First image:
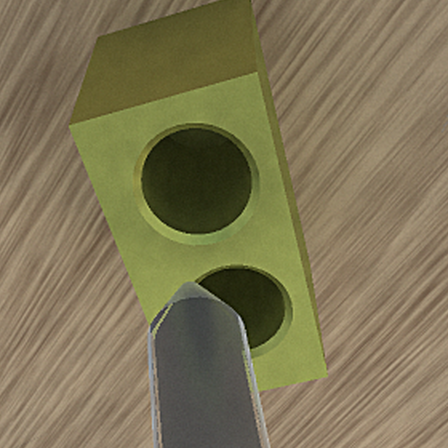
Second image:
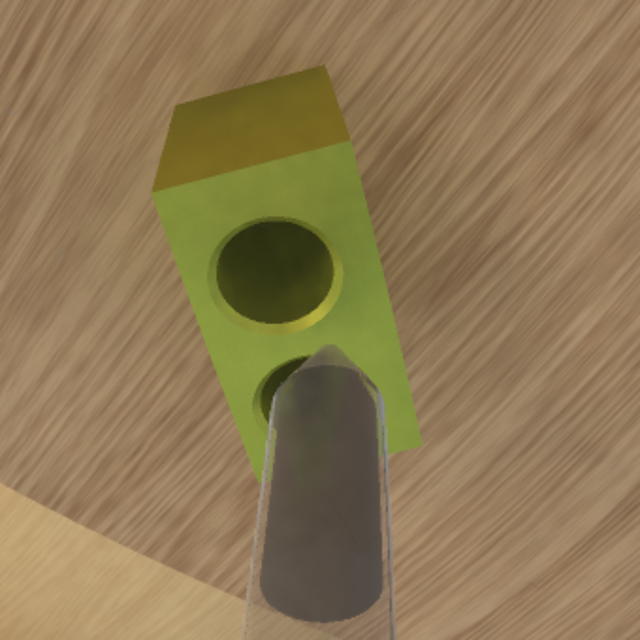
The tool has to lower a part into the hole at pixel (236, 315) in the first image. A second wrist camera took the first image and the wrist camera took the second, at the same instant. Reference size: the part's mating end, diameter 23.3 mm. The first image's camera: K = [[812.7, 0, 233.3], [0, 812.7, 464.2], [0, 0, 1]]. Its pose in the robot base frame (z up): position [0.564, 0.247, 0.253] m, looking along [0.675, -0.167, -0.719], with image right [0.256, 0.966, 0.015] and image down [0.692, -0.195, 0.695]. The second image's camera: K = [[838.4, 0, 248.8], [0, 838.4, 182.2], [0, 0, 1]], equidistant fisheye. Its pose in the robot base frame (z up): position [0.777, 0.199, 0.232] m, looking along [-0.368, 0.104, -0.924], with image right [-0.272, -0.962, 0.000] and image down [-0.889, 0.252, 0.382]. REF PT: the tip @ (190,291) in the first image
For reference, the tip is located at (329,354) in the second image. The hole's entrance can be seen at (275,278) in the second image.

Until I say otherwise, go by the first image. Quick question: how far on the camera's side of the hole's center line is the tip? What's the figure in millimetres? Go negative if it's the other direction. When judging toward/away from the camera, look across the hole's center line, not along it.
14.0
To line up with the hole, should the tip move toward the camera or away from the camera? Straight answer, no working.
Away
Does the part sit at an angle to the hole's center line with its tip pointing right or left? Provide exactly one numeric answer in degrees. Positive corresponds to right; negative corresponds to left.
-6
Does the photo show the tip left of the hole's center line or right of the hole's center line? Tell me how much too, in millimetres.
Left, 12.2 mm
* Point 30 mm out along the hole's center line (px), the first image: (238,383)
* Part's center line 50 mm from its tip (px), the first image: (207,421)
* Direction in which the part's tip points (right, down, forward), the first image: [-0.11, -0.69, 0.71]
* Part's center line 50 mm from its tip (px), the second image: (324,510)
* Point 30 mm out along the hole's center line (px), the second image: (279,352)
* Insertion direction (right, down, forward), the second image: [0.00, -0.38, 0.92]
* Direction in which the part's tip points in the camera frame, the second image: [0.10, -0.38, 0.92]
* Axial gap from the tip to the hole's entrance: 10.6 mm
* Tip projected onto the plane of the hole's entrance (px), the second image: (326,329)
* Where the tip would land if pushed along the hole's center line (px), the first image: (190,269)
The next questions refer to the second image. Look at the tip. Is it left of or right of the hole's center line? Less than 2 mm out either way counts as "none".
Right
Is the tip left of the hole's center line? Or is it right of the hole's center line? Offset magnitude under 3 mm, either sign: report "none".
Right
